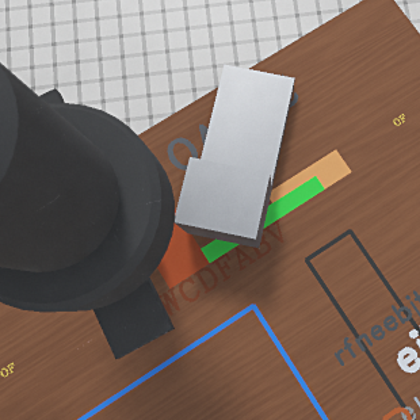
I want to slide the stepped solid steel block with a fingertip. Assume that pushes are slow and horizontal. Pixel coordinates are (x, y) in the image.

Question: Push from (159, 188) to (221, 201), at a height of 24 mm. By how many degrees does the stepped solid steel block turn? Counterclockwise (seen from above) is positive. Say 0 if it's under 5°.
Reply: 23

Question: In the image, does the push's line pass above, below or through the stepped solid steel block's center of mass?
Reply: Below it

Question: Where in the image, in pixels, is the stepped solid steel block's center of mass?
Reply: (235, 172)

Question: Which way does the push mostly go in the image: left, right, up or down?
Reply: right
